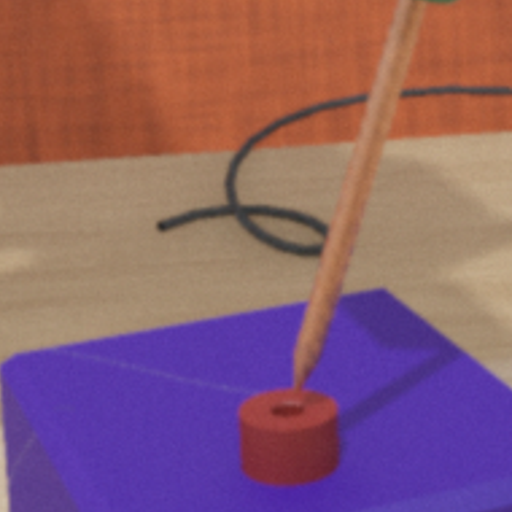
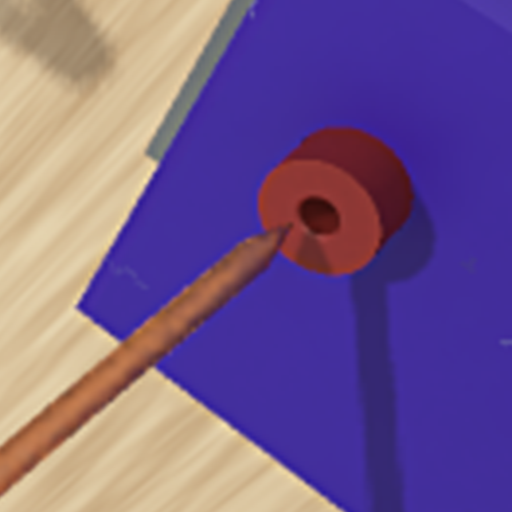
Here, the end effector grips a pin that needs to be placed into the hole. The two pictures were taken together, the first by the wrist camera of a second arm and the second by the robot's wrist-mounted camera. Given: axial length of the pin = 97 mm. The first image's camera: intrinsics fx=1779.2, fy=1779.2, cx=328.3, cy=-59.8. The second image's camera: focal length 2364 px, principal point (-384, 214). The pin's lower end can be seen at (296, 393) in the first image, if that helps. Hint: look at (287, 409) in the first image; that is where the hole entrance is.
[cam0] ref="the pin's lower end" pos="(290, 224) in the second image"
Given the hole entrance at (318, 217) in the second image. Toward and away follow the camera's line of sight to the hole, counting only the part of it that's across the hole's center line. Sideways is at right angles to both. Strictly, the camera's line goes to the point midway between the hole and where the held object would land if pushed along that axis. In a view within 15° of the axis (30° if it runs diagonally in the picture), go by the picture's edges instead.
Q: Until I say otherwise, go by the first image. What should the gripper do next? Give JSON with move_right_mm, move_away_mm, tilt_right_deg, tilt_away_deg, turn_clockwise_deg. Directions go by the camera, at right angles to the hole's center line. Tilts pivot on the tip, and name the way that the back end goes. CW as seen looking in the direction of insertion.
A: {"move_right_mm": -0.7, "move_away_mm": 0.8, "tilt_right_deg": -18, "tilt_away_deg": 1, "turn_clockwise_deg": 0}
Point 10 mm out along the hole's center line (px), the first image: (282, 296)
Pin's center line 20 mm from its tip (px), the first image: (361, 173)
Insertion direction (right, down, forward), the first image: [0.04, 0.99, 0.16]
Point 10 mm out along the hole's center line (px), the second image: (246, 290)
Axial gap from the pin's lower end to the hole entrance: 1.7 mm
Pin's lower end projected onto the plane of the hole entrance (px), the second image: (302, 212)
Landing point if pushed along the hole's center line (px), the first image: (296, 412)
